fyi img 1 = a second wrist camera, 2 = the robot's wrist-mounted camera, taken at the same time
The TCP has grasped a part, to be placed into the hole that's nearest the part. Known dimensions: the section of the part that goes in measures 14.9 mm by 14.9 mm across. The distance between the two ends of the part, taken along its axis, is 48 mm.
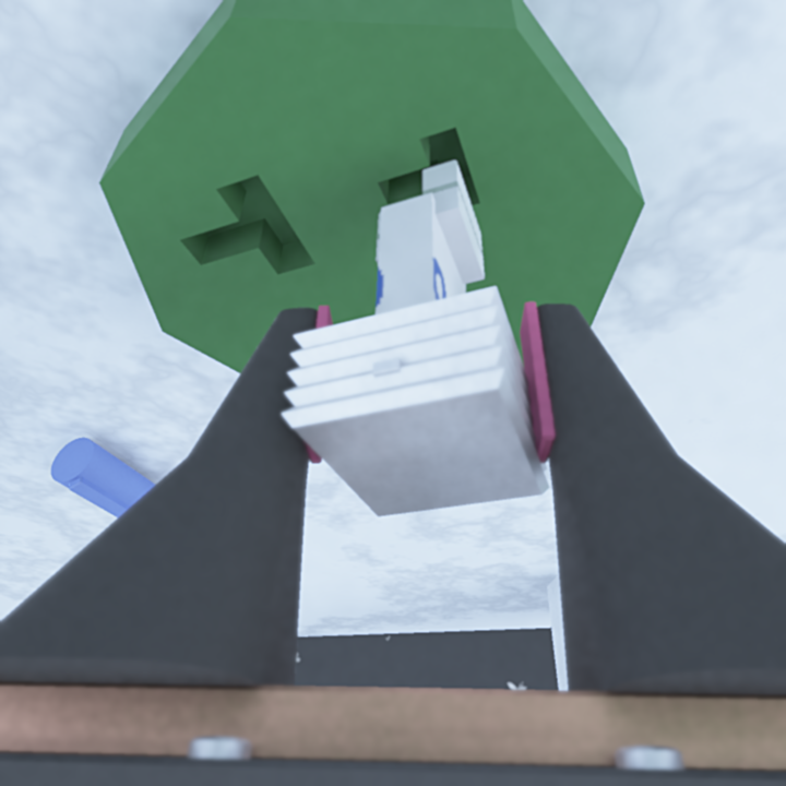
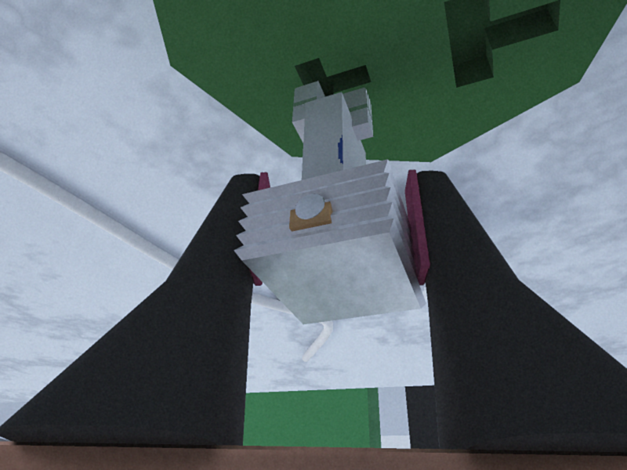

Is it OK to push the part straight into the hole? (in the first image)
Yes. It's lined up and straight, so slide it straight in.
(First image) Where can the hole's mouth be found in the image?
[424, 180]
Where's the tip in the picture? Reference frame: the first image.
[425, 208]
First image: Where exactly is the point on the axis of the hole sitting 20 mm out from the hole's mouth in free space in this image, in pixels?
[425, 261]
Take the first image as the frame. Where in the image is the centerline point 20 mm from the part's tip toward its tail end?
[426, 296]
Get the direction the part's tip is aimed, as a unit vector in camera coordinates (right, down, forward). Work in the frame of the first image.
[0.02, -0.82, 0.58]
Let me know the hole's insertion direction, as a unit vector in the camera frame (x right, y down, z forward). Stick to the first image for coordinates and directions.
[0.02, -0.82, 0.57]
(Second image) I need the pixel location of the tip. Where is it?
[336, 103]
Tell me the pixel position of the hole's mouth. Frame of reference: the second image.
[336, 83]
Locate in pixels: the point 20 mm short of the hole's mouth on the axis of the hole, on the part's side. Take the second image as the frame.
[337, 140]
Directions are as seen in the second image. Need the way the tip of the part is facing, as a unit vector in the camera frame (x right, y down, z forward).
[0.02, -0.82, 0.58]
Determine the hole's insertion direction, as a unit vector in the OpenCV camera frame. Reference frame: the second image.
[0.03, -0.82, 0.58]
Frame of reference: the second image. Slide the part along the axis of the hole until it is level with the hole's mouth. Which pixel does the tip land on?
[336, 83]
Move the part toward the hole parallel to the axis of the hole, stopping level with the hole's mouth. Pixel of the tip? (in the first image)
[424, 180]
